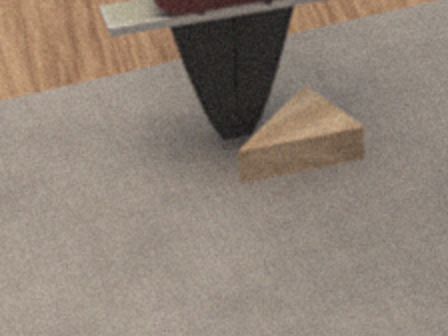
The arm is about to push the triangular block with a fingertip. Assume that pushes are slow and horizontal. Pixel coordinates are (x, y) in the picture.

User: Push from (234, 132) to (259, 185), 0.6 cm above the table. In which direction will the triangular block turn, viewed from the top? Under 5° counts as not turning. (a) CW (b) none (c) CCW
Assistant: c
